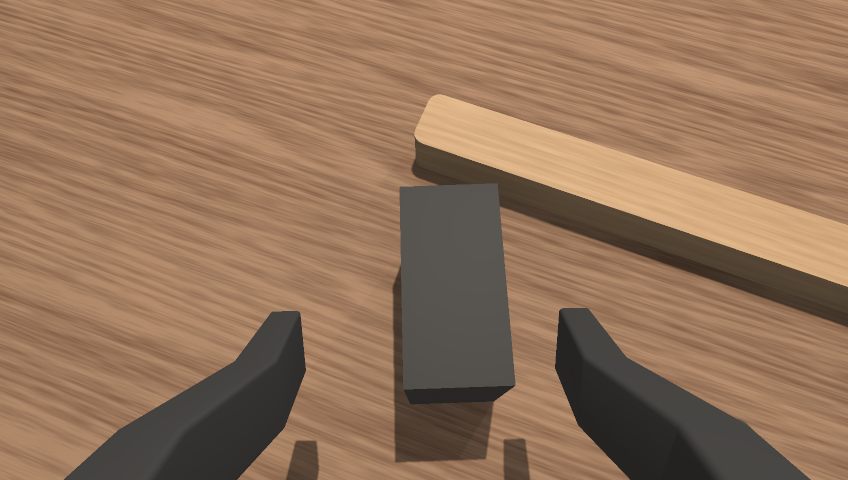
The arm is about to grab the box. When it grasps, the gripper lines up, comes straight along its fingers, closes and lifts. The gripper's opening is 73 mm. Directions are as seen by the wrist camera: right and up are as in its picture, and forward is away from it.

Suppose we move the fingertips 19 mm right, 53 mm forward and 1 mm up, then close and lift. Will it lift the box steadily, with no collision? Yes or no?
Yes
